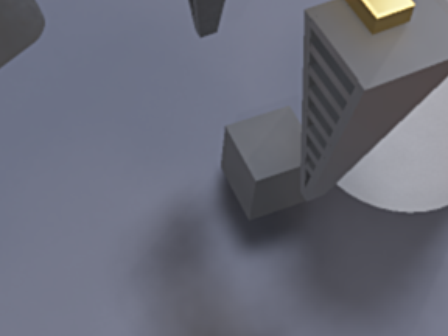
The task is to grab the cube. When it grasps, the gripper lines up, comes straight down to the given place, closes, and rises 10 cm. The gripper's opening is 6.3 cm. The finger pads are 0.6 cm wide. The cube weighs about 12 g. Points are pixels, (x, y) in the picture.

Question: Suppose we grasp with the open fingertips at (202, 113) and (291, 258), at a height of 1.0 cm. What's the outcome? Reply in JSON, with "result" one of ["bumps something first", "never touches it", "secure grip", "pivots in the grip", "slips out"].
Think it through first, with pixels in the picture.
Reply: Way in: clear.
The fingers overlap it by 1.4 cm from their tips.
Width at the pads: 2.3 cm
Once gripped, the pads press on it head-on.
Weight: about 12 g
Center of mass: (269, 163), 1.1 cm horizontally from the middle of where it's gripped
The pads can hold that.
Answer: {"result": "secure grip"}
